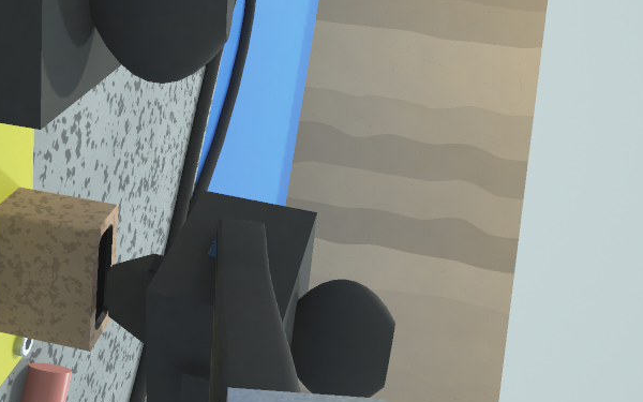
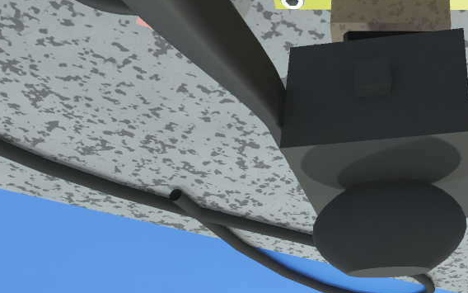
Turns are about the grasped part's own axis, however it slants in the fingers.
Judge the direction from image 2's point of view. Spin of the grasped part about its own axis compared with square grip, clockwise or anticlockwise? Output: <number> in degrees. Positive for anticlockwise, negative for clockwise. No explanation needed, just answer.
+9
